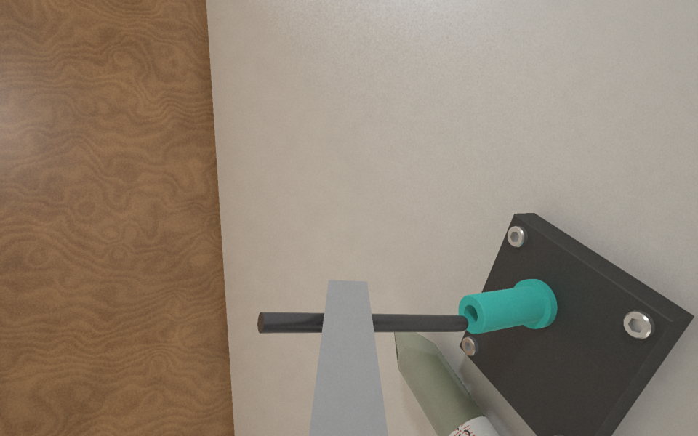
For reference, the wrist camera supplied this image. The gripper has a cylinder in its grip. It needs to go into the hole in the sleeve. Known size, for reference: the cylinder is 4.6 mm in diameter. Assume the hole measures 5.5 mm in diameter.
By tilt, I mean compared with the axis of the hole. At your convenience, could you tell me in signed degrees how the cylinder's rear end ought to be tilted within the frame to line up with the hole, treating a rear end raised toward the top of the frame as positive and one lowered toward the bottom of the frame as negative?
-8°
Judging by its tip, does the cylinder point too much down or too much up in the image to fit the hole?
down
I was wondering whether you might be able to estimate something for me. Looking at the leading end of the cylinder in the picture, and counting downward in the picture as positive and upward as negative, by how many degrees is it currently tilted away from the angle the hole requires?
+8°
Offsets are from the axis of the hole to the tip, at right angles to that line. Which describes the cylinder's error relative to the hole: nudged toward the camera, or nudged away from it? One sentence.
It's nudged toward the camera.
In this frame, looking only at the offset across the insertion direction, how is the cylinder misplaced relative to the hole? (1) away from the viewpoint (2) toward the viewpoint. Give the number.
2
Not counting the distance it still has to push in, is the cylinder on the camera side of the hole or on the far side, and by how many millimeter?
On the camera side, 0.8 mm.
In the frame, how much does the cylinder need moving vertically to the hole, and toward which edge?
2.1 mm, toward the top edge
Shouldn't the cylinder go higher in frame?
Yes
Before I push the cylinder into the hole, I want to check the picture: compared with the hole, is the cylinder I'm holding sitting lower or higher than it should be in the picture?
lower
